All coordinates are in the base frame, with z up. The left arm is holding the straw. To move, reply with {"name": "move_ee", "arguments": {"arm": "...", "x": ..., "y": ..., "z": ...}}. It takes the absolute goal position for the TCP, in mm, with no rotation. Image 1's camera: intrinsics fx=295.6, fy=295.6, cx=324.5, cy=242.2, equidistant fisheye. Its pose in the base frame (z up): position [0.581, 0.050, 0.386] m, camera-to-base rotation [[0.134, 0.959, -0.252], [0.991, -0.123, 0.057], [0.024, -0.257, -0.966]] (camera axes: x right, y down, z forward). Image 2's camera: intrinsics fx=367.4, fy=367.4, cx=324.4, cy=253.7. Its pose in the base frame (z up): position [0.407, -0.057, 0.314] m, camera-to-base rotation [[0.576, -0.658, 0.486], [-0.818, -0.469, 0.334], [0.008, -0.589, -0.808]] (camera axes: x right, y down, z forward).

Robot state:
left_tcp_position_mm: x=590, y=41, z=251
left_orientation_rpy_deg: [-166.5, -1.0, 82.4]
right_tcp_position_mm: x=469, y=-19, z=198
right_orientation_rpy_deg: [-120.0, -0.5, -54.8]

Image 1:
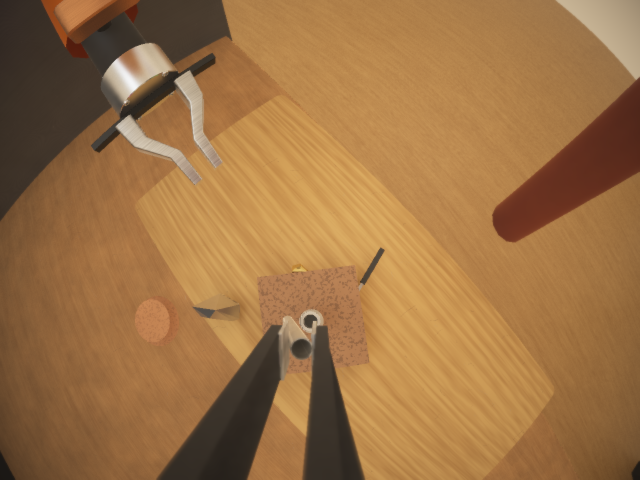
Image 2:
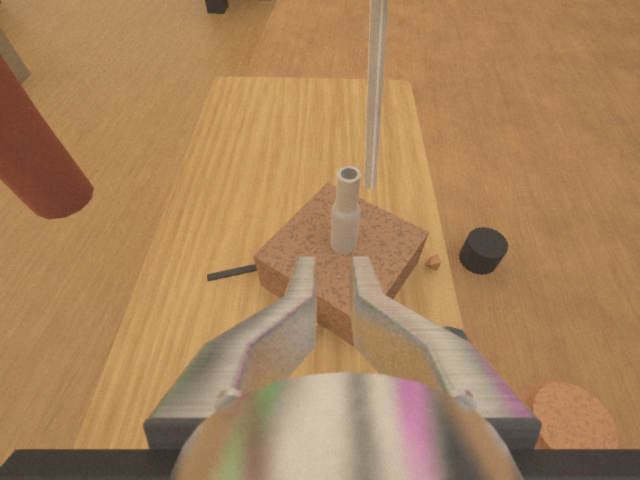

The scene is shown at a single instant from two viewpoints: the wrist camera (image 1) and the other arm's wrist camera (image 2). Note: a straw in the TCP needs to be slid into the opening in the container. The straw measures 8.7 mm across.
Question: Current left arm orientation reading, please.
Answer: [-166.5, -1.0, 82.4]
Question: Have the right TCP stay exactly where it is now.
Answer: {"name": "move_ee", "arguments": {"arm": "right", "x": 469, "y": -19, "z": 198}}
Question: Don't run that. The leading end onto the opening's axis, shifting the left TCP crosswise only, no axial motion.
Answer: {"name": "move_ee", "arguments": {"arm": "left", "x": 593, "y": 60, "z": 251}}
